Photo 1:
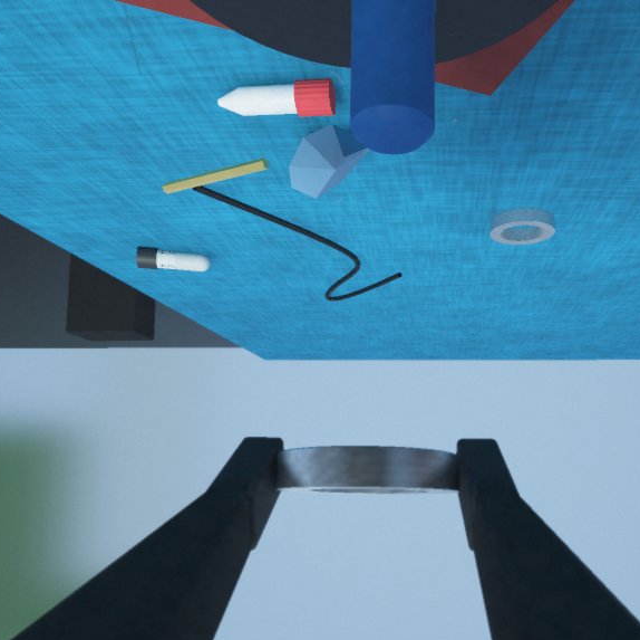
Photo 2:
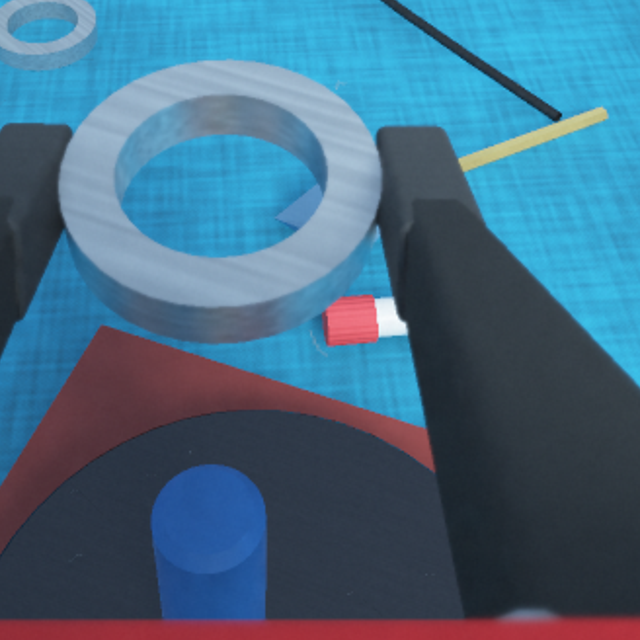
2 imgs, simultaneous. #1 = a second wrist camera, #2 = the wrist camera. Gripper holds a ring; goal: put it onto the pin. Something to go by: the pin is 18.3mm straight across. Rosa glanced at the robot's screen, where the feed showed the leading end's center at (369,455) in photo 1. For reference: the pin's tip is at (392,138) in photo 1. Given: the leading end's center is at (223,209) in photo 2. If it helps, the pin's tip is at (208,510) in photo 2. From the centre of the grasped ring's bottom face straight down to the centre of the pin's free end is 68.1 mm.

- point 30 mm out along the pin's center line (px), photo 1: (390,273)
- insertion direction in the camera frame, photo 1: [0.01, -1.00, 0.09]
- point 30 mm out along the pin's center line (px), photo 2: (201,399)
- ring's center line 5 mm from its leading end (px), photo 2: (221,182)
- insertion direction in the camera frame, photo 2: [-0.02, 0.78, 0.62]
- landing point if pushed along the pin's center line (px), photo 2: (233,509)
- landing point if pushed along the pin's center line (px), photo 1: (373,138)
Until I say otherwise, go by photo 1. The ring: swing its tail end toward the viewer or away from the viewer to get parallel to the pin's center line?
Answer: away
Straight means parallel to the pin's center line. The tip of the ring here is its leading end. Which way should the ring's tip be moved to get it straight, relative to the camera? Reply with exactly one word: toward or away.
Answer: toward
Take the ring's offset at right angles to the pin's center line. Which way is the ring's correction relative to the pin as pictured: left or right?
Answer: Right
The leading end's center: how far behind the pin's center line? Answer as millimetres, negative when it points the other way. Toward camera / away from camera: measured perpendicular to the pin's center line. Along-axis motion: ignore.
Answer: +0.3
